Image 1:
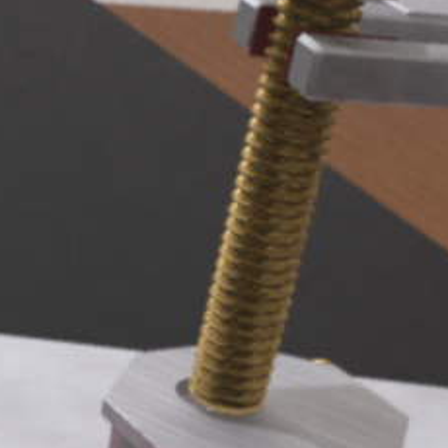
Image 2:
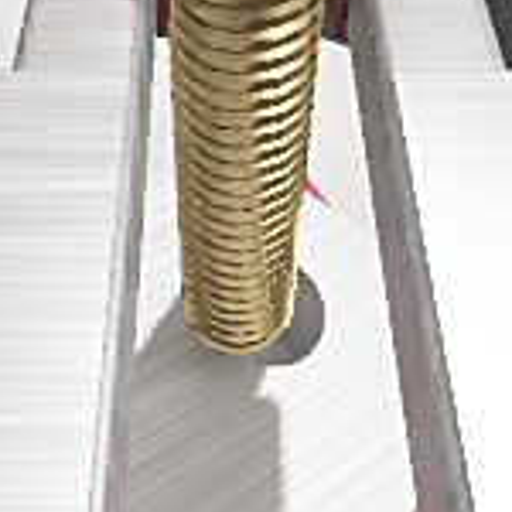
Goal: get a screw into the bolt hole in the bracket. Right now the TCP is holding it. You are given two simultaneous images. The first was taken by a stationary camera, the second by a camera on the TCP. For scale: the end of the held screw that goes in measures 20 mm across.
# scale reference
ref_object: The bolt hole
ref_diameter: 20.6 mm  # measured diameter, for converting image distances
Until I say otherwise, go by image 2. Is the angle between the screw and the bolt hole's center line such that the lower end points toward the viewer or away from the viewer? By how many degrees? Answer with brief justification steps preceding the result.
If it were straight, the screw would be seen about 29° from end-on
It's seen about 27° from end-on
Its top leans 29 - 27 = 2° toward the viewer, so its lower end points away from the viewer
Answer: 2° away
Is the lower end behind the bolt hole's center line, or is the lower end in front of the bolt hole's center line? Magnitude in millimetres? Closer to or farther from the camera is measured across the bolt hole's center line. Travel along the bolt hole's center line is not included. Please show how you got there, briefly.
Image 2: lower end at (236, 300), bolt hole at (268, 308)
Image 1: lower end at (226, 395), bolt hole at (214, 393)
Let g be the gap along the axis, d the offset away from image 2's camera, and s the offset to the right in image 2
s ≈ -5.7 mm
In image 2 it looks -0.4 mm out along the axis: 0.49 g + 0.87 d + 0.03 s = -0.4
In image 1 it looks -0.1 mm out along the axis: 0.91 g - 0.1 d + 0.4 s = -0.1
Solving: g = 2.2 mm, d = -1.5 mm
Answer: 1.5 mm in front
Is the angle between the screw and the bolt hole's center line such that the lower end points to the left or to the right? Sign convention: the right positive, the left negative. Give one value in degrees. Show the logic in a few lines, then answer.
Lower end at (236, 300)
50 mm back along its center line: (241, 126)
If it were straight, that would be at (274, 120)
The difference has a component of 29.9 px to the left
At about 7.04 px/mm, that's 29.9 / 7.04 = 4.2 mm
Its top leans asin(4.2 / 50) = 5° that way, so its lower end points to the right
Answer: +5
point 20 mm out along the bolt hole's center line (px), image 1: (226, 321)
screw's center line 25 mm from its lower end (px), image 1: (247, 308)
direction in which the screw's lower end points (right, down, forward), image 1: [-0.18, 0.91, 0.36]
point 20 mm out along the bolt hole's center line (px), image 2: (284, 246)
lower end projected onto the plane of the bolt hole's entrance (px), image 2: (235, 307)
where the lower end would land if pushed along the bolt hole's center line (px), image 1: (224, 404)
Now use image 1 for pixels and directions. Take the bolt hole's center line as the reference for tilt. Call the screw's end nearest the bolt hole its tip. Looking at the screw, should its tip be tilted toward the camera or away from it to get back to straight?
toward
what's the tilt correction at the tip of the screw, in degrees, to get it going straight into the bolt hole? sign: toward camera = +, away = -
+4°
